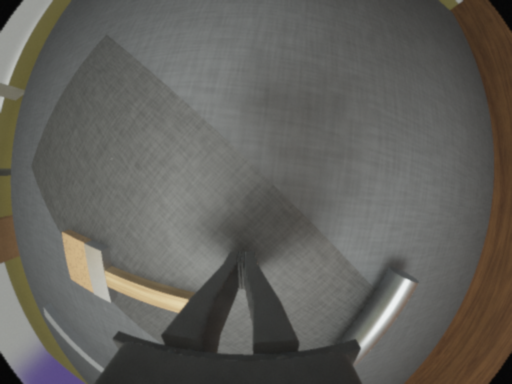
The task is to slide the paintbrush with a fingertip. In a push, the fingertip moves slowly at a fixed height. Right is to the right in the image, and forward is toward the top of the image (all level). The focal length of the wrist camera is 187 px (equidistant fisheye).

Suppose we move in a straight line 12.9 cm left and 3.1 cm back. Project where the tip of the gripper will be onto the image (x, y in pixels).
(113, 278)

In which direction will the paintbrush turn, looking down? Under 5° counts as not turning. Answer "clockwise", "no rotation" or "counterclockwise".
clockwise
